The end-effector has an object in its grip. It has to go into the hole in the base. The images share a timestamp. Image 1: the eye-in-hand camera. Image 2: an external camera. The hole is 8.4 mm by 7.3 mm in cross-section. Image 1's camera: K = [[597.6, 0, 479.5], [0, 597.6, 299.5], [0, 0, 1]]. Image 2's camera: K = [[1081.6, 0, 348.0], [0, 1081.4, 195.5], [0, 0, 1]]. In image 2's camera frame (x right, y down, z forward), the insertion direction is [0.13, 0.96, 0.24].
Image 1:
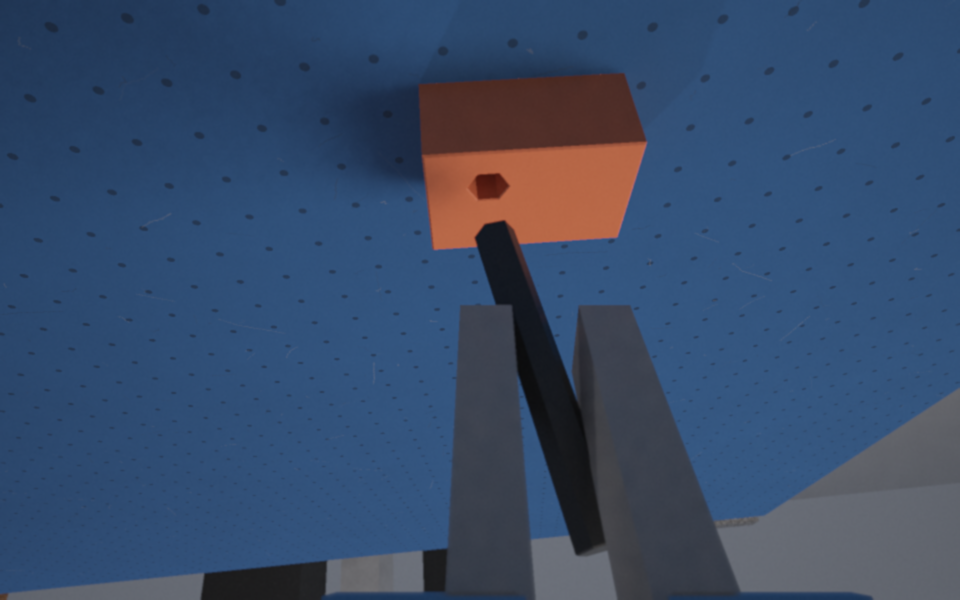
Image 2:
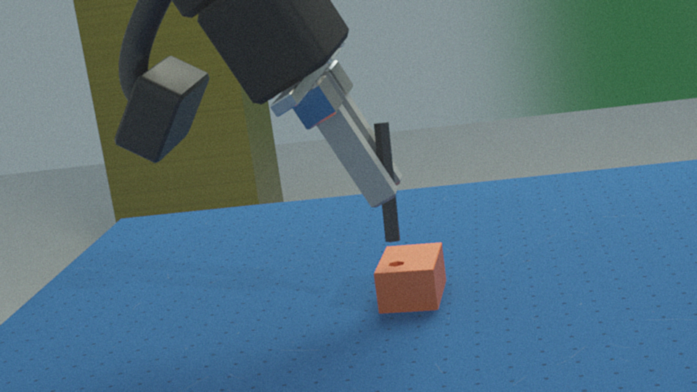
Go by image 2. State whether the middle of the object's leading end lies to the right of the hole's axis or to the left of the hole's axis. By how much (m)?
0.000 m
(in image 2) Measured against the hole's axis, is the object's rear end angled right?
yes
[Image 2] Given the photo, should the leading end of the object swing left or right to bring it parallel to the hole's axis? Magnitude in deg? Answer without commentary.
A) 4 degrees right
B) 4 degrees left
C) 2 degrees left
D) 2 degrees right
D
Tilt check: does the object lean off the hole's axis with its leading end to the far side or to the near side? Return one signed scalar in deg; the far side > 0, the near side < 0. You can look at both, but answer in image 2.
-9
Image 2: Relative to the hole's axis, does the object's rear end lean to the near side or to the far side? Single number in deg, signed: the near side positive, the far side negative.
-9
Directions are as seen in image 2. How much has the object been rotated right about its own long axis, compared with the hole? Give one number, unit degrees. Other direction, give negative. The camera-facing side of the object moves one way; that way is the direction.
0
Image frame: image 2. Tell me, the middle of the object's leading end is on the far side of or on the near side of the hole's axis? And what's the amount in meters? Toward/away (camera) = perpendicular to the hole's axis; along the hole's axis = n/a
0.000 m
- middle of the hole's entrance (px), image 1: [488, 187]
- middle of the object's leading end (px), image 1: [493, 232]
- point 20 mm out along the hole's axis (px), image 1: [498, 269]
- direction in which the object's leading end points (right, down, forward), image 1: [-0.25, -0.82, 0.51]
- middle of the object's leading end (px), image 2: [392, 241]
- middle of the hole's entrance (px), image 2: [396, 263]
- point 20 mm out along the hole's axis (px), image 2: [391, 224]
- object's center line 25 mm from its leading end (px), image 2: [387, 190]
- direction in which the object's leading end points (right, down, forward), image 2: [0.10, 0.99, 0.08]
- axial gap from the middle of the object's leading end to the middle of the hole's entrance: 0.012 m
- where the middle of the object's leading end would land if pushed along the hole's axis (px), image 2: [395, 263]
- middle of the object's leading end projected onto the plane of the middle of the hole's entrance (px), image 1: [488, 186]
